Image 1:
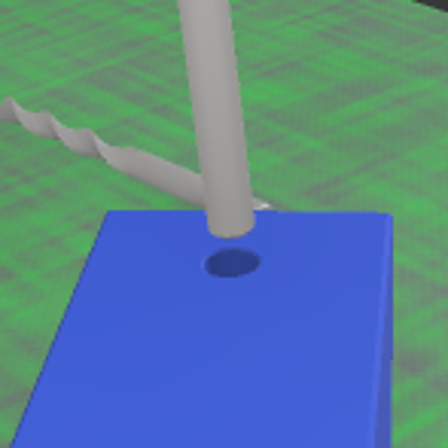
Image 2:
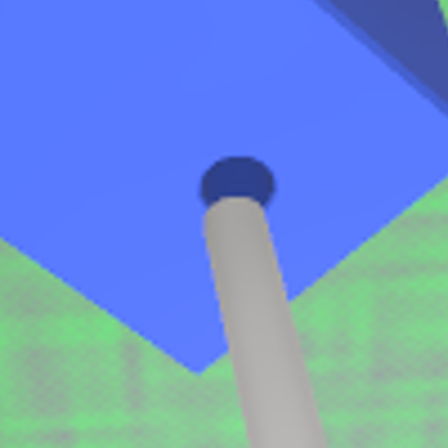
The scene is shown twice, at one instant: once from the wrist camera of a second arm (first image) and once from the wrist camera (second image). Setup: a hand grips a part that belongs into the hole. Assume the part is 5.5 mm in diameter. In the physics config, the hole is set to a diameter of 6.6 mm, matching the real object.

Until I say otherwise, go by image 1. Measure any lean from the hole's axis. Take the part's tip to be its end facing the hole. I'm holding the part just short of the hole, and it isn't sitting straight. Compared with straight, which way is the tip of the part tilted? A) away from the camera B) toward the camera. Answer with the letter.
B
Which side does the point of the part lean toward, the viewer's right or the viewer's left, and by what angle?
The viewer's right, 3°
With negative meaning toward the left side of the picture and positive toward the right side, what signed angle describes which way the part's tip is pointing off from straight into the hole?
+3°
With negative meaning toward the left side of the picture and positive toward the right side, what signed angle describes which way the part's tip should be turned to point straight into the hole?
-3°
